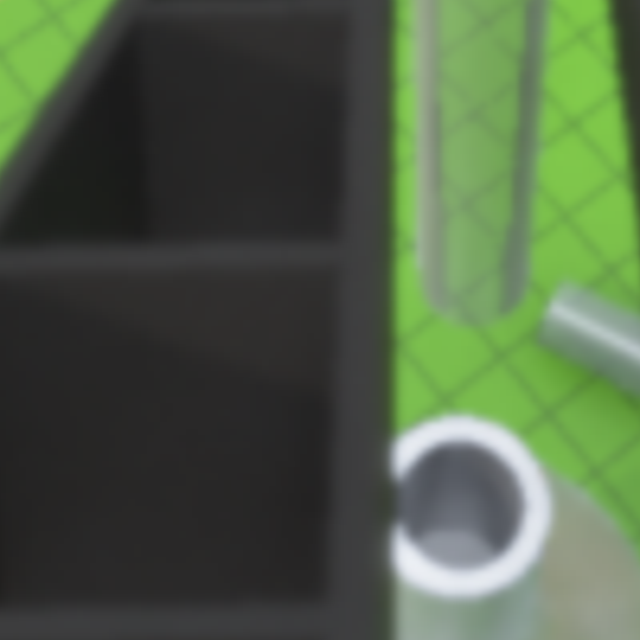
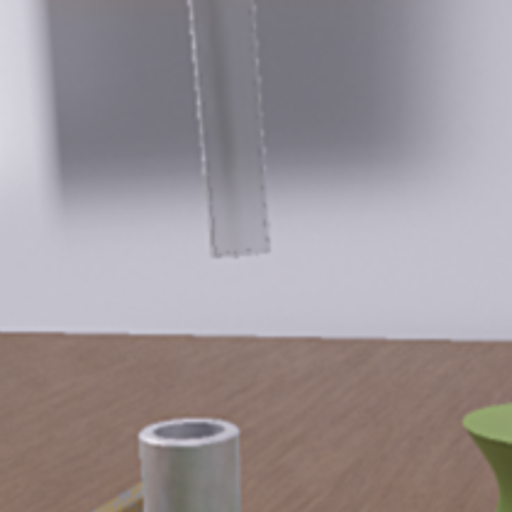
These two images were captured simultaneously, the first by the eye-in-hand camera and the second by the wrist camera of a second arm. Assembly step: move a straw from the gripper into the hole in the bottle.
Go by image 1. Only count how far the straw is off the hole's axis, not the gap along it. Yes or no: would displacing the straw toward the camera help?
Yes
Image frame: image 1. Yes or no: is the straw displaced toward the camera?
No
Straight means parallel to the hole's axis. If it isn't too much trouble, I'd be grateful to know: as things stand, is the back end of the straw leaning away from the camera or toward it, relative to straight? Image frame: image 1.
Toward
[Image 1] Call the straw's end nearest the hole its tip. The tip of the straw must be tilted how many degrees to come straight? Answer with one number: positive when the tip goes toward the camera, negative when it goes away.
+3°
